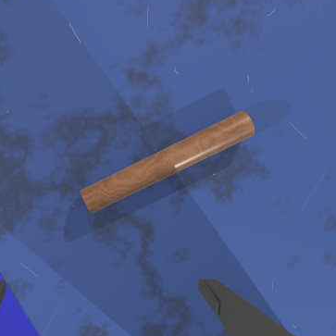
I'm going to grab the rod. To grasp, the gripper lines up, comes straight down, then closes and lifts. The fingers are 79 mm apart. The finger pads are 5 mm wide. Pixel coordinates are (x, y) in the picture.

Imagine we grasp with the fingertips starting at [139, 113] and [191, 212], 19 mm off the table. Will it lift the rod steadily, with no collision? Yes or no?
No
